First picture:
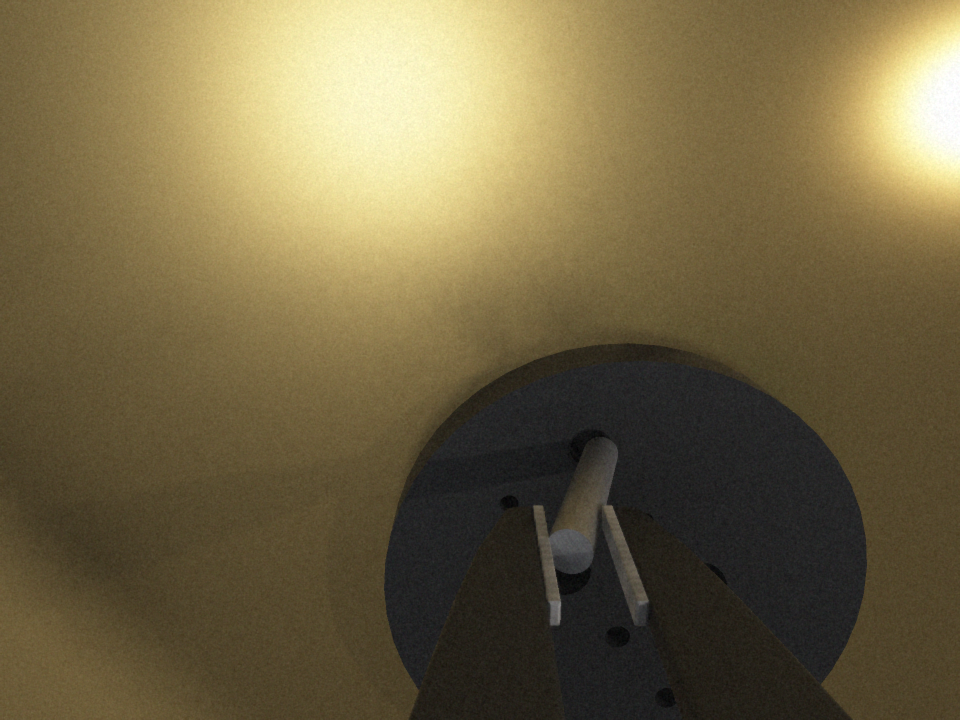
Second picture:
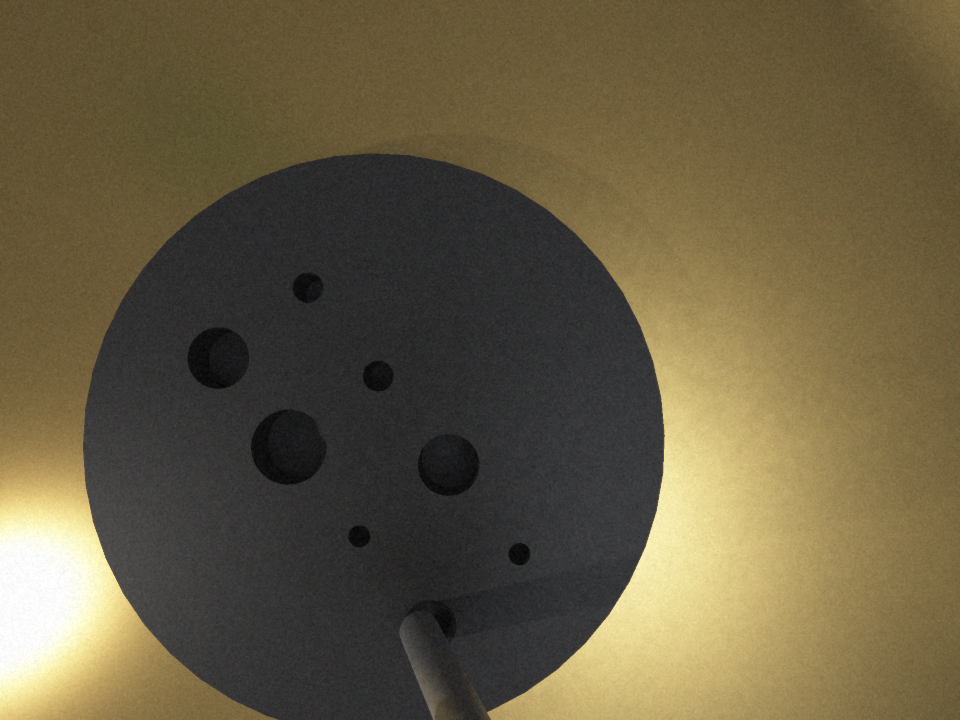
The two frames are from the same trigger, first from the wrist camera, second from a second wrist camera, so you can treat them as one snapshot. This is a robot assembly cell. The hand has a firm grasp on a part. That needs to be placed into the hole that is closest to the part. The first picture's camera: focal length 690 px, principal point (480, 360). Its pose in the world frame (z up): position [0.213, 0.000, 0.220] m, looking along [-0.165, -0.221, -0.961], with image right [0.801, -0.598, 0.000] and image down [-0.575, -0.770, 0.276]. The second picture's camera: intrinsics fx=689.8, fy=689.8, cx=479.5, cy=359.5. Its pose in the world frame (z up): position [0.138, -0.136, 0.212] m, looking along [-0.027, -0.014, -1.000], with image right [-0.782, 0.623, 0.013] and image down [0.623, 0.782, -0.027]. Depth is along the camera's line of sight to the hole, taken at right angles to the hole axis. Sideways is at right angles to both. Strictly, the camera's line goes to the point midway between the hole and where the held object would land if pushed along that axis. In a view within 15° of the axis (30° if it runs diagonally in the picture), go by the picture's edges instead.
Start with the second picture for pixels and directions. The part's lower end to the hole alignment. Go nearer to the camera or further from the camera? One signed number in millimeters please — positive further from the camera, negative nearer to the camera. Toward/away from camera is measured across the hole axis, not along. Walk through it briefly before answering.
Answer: The second picture: tip at (418, 630), hole at (430, 626)
The first picture: tip at (600, 453), hole at (590, 449)
Let g be the gap along the axis, d the offset away from the second picture's camera, and s the offset to the right in the second picture
s ≈ -2.9 mm
In the second picture it looks 1.4 mm out along the axis: 0.34 g + 0.94 d + 0.02 s = 1.4
In the first picture it looks 2.0 mm out along the axis: 0.42 g - 0.75 d - 0.51 s = 2.0
Solving: g = 2.4 mm, d = 0.7 mm
Final answer: -0.7
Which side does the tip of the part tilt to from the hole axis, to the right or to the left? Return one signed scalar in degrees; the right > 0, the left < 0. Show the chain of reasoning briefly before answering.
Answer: Tip at (418, 630)
30 mm back along its center line: (444, 684)
If it were straight, that would be at (408, 678)
The difference has a component of 36.8 px to the right
At about 4.4 px/mm, that's 36.8 / 4.4 = 8.4 mm
Its back end leans asin(8.4 / 30) = 16° that way, so its tip points to the left
Final answer: -16
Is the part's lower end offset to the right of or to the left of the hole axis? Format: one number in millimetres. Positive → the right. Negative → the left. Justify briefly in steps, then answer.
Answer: Tip at (418, 630), hole at (430, 626)
Gap along the axis ≈ 2.5 mm
Pushed straight in, it lands at (419, 626)
Its miss has a component of 10.5 px to the left
Scale that way ≈ 3.66 px/mm
Offset = 10.5 / 3.66 = 2.9 mm
Final answer: -2.9
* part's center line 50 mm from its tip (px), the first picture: (579, 519)
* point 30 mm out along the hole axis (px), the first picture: (607, 494)
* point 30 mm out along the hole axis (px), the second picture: (422, 672)
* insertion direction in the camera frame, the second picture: [-0.01, 0.03, 1.00]
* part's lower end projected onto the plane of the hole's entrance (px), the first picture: (599, 449)
